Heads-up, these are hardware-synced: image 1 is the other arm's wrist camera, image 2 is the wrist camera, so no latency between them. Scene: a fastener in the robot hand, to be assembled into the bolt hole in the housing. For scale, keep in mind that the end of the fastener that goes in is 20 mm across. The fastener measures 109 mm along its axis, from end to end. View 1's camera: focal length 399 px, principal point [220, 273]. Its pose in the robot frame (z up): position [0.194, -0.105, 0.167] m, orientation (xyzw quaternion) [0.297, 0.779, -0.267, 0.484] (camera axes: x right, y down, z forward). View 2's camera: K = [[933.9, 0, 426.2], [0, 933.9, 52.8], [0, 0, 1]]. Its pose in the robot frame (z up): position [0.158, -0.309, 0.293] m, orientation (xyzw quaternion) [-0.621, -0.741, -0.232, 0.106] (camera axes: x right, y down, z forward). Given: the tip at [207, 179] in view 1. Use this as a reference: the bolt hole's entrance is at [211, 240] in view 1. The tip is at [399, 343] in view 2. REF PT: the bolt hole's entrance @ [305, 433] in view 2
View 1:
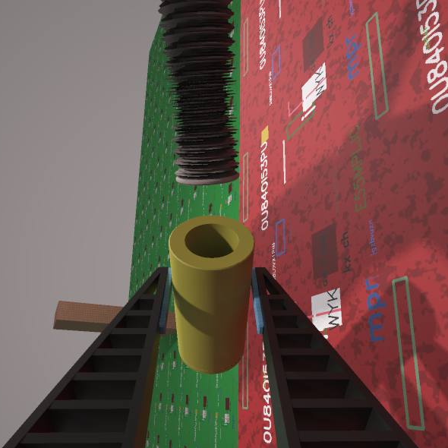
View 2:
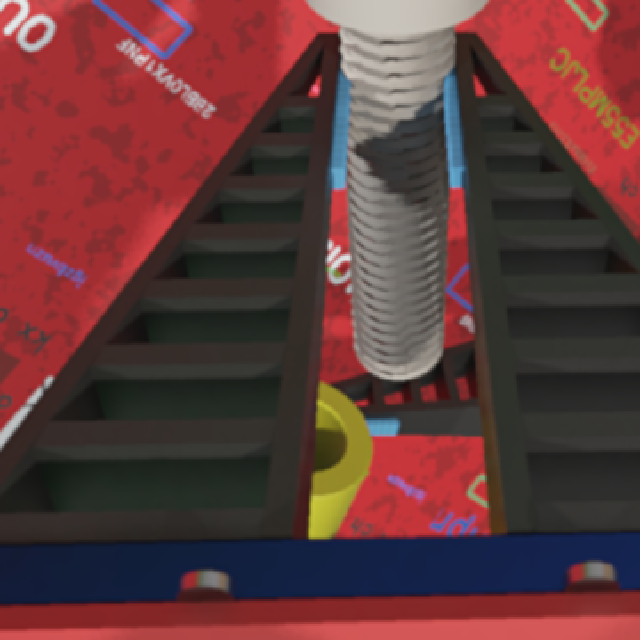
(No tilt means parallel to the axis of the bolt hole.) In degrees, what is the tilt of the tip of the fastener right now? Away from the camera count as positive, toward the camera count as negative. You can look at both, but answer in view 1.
-21°
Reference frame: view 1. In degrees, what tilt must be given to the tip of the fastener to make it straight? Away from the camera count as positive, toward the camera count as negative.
+21°
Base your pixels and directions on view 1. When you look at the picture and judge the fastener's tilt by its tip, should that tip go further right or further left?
The tip should go further left.
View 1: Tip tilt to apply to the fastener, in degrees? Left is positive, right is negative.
+4°
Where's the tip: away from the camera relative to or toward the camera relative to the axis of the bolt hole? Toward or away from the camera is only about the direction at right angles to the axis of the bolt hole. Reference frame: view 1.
toward
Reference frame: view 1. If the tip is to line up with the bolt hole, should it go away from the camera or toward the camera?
away
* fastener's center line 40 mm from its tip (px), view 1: [197, 26]
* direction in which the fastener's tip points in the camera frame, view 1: [0.06, 0.92, 0.40]
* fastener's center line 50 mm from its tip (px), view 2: [398, 171]
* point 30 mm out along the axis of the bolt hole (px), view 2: [346, 341]
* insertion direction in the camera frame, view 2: [-0.35, 0.84, 0.43]
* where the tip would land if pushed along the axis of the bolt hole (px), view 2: [351, 441]
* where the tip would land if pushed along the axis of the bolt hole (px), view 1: [208, 259]
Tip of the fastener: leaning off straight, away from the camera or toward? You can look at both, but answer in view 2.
Away
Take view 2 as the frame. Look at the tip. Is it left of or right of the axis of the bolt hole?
right
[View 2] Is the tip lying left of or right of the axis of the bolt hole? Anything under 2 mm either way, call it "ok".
right
